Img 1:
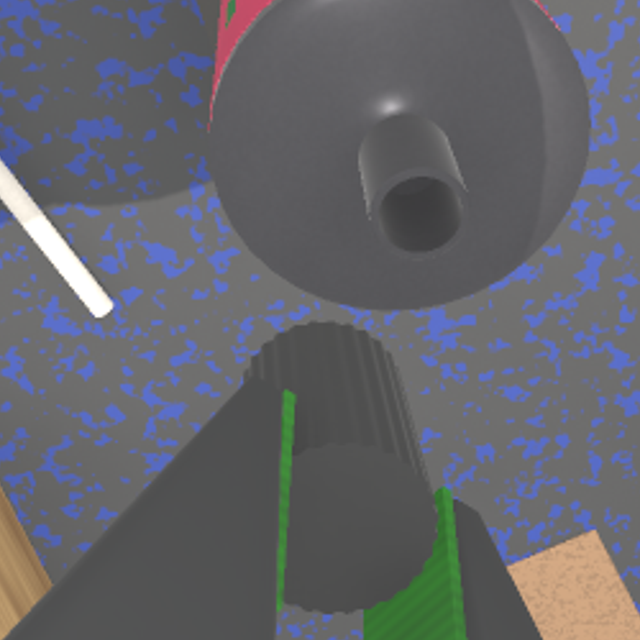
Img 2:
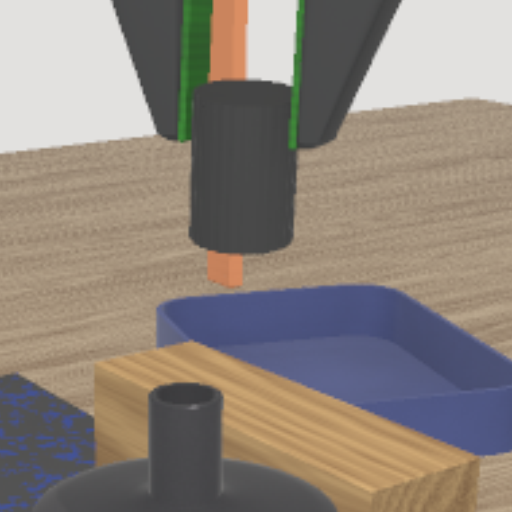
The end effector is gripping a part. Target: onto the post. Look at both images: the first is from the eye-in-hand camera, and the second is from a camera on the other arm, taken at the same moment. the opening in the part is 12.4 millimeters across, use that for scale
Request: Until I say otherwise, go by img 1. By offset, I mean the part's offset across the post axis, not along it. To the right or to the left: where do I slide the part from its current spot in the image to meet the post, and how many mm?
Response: To the right, 13.9 mm

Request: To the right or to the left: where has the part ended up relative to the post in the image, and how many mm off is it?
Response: To the left, 13.9 mm

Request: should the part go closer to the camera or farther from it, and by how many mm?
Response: closer to the camera, 7.0 mm

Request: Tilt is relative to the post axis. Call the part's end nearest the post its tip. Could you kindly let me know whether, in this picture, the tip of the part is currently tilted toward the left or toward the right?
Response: The tip is tilted toward the left.

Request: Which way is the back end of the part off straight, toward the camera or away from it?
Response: Toward the camera, by 6°.

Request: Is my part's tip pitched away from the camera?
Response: Yes.
